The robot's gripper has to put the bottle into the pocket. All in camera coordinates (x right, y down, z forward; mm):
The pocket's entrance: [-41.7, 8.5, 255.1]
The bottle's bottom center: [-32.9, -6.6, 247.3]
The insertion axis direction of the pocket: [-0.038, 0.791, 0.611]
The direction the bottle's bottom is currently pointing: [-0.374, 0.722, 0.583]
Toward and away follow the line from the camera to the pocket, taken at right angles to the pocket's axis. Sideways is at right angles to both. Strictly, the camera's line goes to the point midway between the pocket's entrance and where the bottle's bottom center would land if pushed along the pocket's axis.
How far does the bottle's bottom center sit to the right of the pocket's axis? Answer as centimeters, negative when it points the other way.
+0.85
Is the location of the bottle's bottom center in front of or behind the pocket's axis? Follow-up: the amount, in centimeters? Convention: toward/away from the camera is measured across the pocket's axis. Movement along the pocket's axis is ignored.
Behind, 0.17 cm
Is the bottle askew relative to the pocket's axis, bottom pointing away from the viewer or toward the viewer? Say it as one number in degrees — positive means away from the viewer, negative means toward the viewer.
+4
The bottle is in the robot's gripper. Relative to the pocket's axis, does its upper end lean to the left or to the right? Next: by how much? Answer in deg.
Right, 19°
